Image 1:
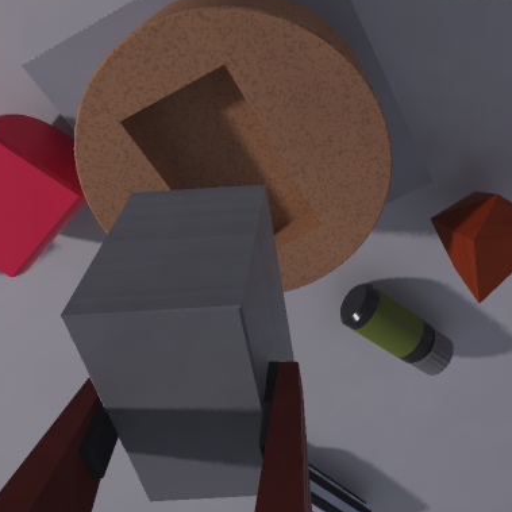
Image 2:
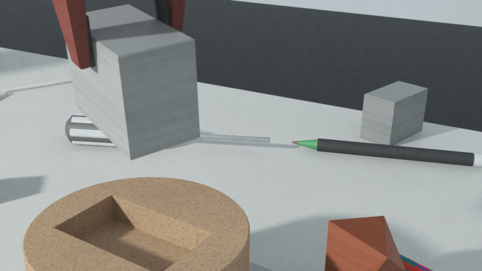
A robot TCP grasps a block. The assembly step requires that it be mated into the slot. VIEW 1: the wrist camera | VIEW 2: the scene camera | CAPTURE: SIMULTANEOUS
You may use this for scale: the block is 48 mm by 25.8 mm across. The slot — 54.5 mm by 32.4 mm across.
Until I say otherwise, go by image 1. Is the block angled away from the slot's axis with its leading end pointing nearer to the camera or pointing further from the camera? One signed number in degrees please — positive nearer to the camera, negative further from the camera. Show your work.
If it were straight, the block would be seen about 35° from end-on
It's seen about 41° from end-on
Its rear end leans 41 - 35 = 6° further from the camera, so its leading end points nearer to the camera
Final answer: +6
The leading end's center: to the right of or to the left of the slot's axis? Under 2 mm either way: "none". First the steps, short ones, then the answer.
Leading end at [222, 283], slot at [228, 177]
Gap along the axis ≈ 46.9 mm
Pushed straight in, it lands at [237, 190]
Its miss has a component of 11.2 px to the right
Scale that way ≈ 3.57 px/mm
Offset = 11.2 / 3.57 = 3.1 mm
Final answer: Right
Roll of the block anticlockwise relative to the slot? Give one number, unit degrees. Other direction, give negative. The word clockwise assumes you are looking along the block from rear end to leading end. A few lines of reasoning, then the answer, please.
Across its leading end, its midline runs from [165, 286] to [279, 280]
Matched to the slot, that would run from [175, 303] to [272, 262]
So it's rolled about 23° clockwise
Final answer: -23
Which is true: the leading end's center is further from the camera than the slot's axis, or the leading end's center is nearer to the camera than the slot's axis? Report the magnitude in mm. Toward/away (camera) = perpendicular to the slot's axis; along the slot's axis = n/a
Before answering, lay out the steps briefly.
Image 1: leading end at [222, 283], slot at [228, 177]
Image 2: leading end at [135, 122], slot at [132, 230]
Let g be the gap along the axis, d the offset away from image 1's camera, and s the offset to the right in image 1
s ≈ 3.1 mm
In image 1 it looks 22.8 mm out along the axis: 0.42 g + 0.91 d - 0.02 s = 22.8
In image 2 it looks 38.3 mm out along the axis: 0.85 g - 0.53 d + 0.04 s = 38.3
Solving: g = 47.0 mm, d = 3.4 mm
Final answer: Further, 3.4 mm
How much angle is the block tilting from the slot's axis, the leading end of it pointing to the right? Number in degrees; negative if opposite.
+3
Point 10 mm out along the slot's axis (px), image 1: [225, 193]
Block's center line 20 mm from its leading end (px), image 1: [205, 350]
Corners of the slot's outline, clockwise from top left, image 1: [119, 121], [224, 64], [322, 226], [231, 270]
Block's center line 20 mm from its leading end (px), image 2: [129, 70]
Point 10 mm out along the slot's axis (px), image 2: [131, 208]
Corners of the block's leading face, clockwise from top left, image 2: [78, 107], [138, 91], [198, 138], [131, 160]
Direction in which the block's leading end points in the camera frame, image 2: [0.01, 0.88, 0.48]
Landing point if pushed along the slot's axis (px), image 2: [141, 233]
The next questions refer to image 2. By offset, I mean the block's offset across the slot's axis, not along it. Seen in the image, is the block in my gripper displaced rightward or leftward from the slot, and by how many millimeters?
Rightward, 3.4 mm
